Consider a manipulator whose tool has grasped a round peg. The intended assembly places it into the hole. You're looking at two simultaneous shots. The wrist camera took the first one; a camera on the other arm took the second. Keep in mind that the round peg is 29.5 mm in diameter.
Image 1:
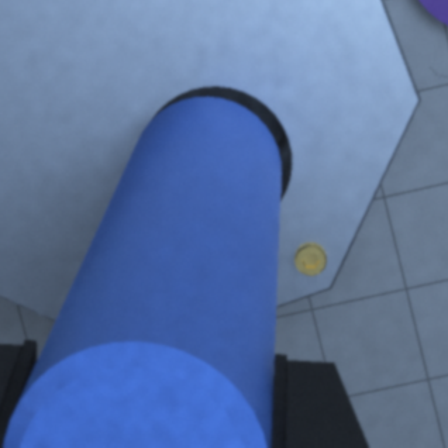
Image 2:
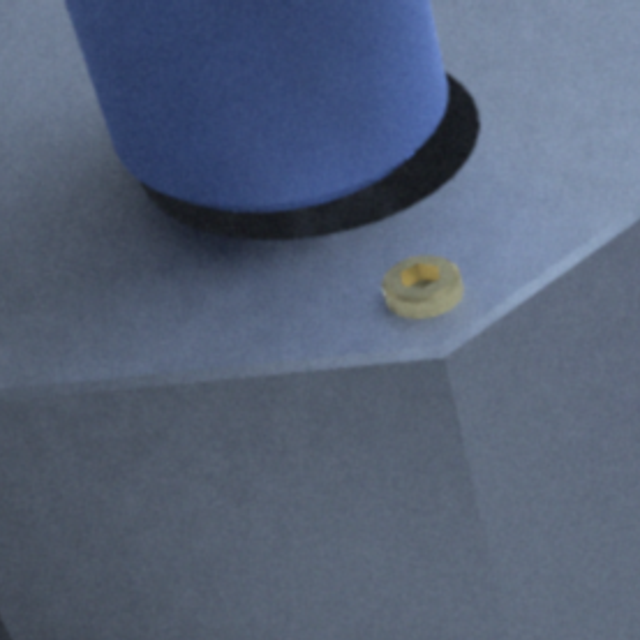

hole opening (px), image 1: (215, 161)
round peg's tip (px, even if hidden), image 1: (207, 167)
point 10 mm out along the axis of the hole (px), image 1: (212, 175)
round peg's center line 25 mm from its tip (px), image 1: (197, 206)
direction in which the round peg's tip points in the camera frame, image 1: [0.05, -0.11, 0.99]
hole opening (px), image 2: (310, 139)
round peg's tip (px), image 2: (286, 128)
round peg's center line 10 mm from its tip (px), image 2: (260, 29)
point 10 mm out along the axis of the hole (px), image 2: (284, 41)
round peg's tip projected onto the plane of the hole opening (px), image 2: (290, 142)
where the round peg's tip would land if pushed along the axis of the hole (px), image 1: (207, 165)

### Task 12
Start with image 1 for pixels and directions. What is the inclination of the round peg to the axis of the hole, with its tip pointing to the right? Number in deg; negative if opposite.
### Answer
0

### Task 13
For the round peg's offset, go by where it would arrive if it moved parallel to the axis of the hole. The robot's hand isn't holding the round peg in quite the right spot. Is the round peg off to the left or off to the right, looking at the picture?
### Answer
It's off to the left.

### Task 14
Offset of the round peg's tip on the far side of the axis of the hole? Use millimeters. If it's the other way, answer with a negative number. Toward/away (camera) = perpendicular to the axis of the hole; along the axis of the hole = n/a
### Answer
1.1

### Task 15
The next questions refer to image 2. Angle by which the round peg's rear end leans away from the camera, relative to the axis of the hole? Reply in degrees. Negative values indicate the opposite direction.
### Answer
0
